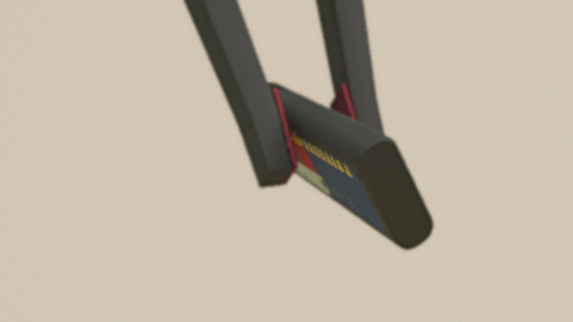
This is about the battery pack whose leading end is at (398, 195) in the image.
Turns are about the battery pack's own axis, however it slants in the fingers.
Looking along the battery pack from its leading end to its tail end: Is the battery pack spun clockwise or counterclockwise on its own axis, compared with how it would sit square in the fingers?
Counterclockwise

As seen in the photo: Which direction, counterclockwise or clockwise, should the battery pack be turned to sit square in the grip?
Clockwise

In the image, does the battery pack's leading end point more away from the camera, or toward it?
Toward
